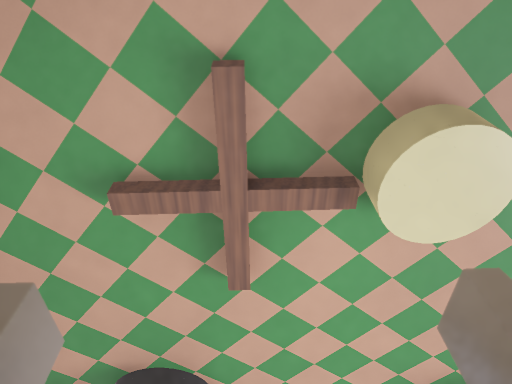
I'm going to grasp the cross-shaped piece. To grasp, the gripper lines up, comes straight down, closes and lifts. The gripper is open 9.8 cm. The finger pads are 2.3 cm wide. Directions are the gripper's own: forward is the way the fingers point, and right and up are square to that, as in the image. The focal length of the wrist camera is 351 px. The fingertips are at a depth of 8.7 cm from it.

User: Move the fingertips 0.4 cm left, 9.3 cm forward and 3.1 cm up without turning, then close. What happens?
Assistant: The fingers miss it, and close on air.

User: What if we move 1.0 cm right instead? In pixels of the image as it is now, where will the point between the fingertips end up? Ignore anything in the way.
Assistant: (293, 306)

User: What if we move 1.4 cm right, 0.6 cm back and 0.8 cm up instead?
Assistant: (316, 304)

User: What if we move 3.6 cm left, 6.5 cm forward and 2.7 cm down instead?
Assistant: (167, 227)
